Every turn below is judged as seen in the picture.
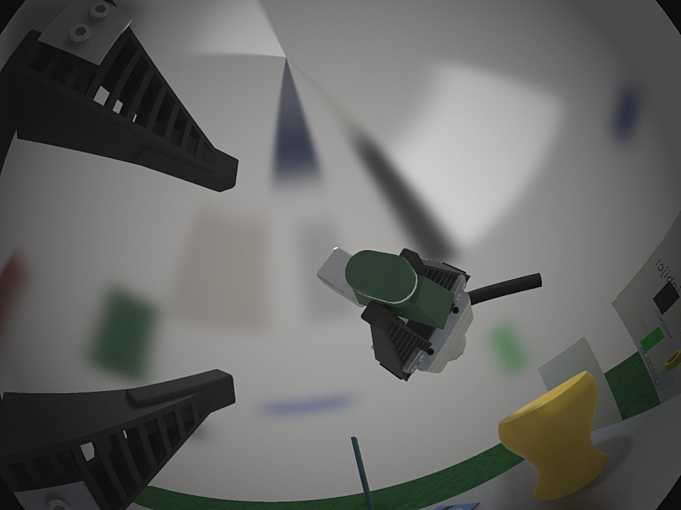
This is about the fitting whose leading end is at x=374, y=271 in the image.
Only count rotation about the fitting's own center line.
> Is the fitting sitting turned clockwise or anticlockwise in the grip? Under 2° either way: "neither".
Anticlockwise
